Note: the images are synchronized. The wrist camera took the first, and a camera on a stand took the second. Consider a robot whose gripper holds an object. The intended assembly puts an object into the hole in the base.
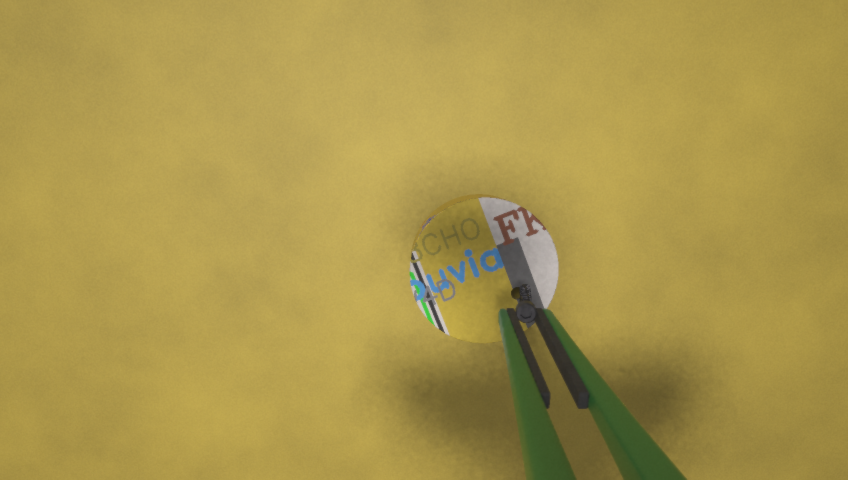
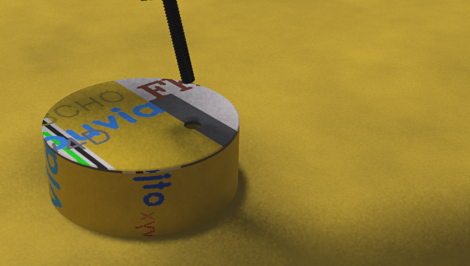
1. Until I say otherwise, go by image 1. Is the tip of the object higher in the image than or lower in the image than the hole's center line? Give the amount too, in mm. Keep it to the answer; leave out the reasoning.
4.7 mm higher
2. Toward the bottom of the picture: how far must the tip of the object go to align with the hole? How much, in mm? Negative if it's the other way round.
4.7
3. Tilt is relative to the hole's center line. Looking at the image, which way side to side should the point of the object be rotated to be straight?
Left
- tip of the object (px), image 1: [525, 288]
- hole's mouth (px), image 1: [517, 293]
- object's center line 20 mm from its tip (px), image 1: [525, 303]
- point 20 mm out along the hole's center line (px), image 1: [529, 308]
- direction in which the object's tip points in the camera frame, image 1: [0.20, -0.14, 0.97]
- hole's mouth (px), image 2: [192, 124]
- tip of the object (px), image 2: [188, 81]
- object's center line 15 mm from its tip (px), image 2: [177, 33]
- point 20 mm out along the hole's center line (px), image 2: [192, 60]
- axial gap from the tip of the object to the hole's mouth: 11.6 mm
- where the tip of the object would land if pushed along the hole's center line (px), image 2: [188, 117]
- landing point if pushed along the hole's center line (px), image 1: [518, 281]
